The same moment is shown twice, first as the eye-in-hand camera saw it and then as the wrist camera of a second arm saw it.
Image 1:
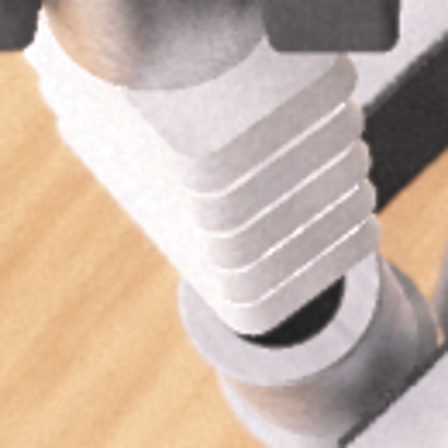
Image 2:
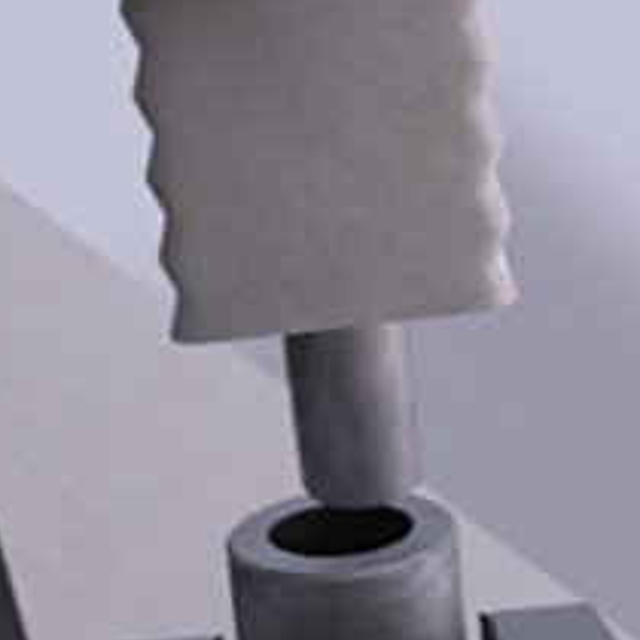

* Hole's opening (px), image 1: (280, 285)
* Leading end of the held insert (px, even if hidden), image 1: (245, 262)
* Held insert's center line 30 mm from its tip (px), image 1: (187, 75)
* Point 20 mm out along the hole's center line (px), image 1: (213, 193)
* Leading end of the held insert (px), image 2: (363, 478)
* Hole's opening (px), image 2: (340, 528)
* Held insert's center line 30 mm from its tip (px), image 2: (315, 86)
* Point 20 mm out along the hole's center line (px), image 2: (315, 264)
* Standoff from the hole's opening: 3.3 mm
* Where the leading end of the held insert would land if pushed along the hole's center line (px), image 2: (367, 521)
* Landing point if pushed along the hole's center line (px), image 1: (256, 276)
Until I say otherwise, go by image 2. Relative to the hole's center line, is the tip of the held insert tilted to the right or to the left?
Right
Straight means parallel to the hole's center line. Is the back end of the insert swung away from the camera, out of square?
No
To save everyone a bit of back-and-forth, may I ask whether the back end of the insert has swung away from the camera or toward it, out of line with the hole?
Toward
